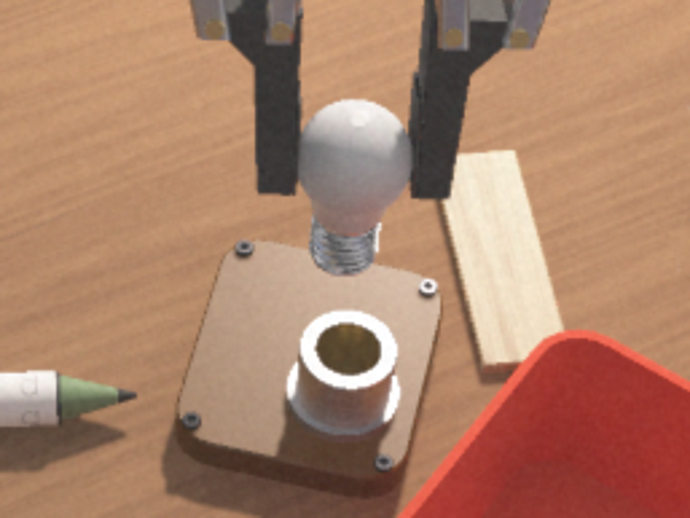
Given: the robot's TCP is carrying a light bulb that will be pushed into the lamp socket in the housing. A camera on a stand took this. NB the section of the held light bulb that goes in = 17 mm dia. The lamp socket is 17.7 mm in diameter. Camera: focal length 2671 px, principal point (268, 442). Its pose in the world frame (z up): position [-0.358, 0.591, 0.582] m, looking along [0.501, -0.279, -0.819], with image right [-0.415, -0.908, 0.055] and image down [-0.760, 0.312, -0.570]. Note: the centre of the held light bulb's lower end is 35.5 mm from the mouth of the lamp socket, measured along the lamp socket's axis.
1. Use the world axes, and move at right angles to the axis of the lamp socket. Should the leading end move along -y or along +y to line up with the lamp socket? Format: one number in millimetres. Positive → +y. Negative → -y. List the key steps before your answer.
Move right ≈ 4.7 mm, along [-0.52, -0.85, 0.00]
Move to the far side ≈ -2.7 mm, along [0.85, -0.52, 0.00]
y: 4.7 × -0.85 + -2.7 × -0.52 = -2.6 mm
Answer: -2.6
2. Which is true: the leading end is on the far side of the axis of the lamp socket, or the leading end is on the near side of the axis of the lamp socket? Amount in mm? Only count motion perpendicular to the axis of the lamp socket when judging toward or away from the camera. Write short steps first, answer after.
Leading end at (342, 252), lamp socket at (348, 348)
Gap along the axis ≈ 35.5 mm
Pushed straight in, it lands at (331, 338)
Its miss has a component of 8.3 px to the far side
Scale that way ≈ 3.08 px/mm
Offset = 8.3 / 3.08 = 2.7 mm
Answer: 2.7 mm to the far side
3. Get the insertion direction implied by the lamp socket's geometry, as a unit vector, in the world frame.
[0.00, 0.00, -1.00]
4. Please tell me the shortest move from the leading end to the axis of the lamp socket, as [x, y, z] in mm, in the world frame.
[-4.8, -2.6, 0.0]
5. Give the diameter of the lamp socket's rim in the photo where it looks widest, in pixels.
68
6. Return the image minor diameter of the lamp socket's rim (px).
54
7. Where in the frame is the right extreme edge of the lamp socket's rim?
(382, 353)
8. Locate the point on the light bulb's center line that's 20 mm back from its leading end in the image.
(348, 200)
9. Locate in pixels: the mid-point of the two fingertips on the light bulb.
(351, 177)
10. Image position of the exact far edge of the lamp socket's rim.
(352, 322)
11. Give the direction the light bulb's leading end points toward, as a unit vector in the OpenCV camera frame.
[-0.06, 0.57, 0.82]
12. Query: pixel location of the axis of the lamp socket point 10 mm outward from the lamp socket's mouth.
(351, 325)
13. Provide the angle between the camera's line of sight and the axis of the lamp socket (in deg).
37
